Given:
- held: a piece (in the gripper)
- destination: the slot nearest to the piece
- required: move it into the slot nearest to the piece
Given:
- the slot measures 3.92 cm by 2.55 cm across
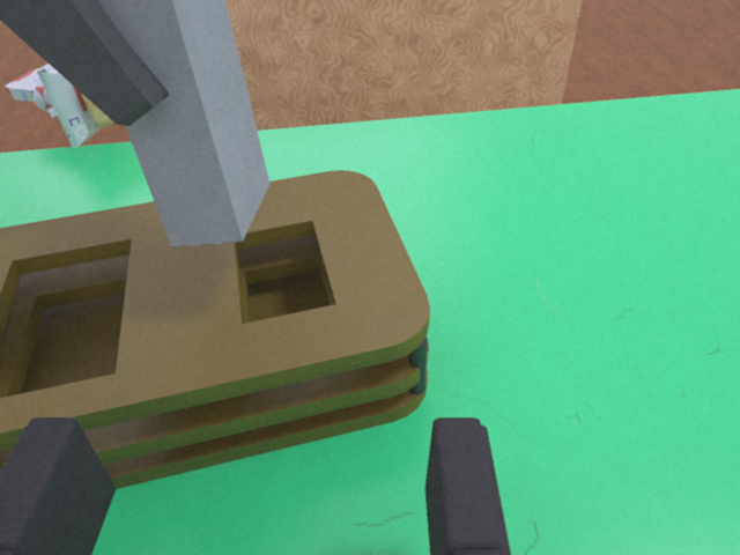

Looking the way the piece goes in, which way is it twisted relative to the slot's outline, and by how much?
Clockwise, 16°

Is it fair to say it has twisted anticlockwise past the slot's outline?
No

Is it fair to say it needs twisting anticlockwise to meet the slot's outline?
Yes

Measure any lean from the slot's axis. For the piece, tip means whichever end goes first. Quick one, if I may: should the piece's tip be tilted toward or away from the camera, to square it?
Away

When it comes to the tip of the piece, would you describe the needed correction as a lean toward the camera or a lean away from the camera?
Away

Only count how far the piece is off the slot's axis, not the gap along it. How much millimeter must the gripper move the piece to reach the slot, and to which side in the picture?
11.2 mm to the right

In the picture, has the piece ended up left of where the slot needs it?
Yes

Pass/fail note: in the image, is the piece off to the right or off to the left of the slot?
Off to the left

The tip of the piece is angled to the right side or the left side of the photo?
It is angled to the right side.

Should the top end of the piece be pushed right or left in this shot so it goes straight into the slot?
Right.

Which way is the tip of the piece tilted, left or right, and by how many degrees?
Right, 2 degrees
